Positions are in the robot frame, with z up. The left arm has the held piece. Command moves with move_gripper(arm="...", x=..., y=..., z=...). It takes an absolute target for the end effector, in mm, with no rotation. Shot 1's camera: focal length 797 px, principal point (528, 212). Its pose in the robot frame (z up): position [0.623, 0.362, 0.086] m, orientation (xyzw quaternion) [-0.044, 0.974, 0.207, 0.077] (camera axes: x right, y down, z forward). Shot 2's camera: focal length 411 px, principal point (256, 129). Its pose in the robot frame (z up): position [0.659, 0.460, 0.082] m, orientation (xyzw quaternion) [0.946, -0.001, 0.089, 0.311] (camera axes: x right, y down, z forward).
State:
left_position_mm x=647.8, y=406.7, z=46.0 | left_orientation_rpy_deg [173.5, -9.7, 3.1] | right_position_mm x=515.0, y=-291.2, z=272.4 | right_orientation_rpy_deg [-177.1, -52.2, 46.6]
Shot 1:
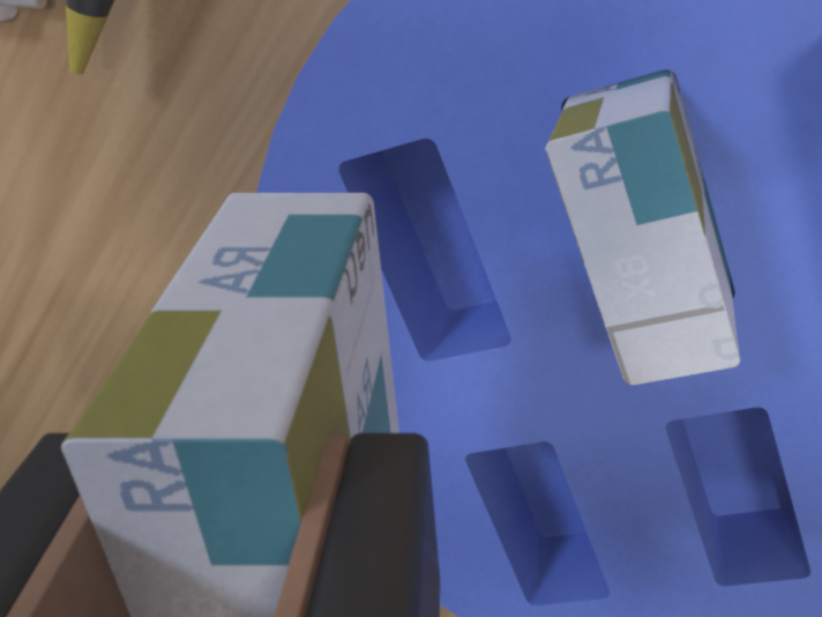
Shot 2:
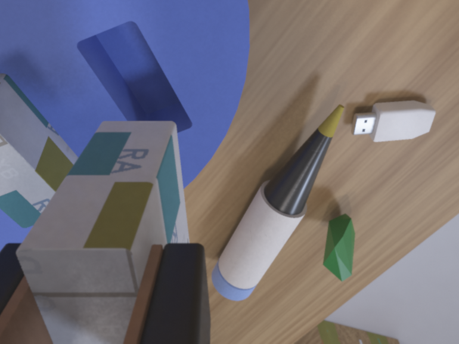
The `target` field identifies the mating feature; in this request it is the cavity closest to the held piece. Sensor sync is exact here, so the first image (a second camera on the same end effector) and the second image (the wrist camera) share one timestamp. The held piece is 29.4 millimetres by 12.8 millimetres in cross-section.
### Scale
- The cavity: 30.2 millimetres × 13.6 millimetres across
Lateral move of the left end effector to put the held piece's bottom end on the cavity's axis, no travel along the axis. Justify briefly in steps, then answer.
Now at x=647.8, y=406.7, z=46.0
Move by x=-2.6, y=5.8, z=0.0
x: 647.8 - 2.6 = 645.2
y: 406.7 + 5.8 = 412.5
z: 46.0 + 0.0 = 46.0
Answer: move_gripper(arm="left", x=645.2, y=412.5, z=46.0)
